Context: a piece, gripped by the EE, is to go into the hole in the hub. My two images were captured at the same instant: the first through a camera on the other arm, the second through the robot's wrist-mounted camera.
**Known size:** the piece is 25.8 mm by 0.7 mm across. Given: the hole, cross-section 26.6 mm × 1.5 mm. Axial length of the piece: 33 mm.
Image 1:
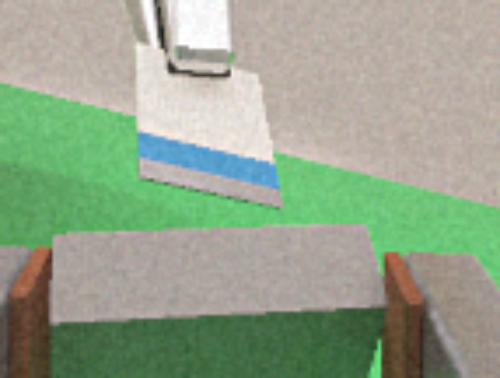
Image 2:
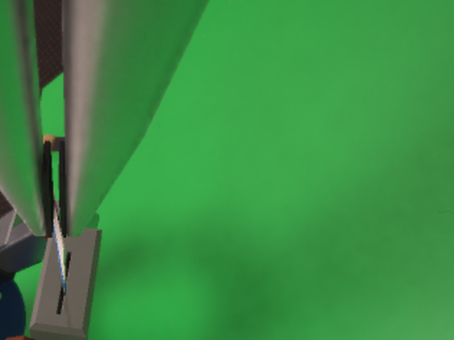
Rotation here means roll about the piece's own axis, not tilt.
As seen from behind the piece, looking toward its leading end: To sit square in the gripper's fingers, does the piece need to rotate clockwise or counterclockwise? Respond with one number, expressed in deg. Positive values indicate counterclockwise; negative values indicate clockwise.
-11
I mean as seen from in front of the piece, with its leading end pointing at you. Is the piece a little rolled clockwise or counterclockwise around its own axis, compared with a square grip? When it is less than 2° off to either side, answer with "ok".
Clockwise
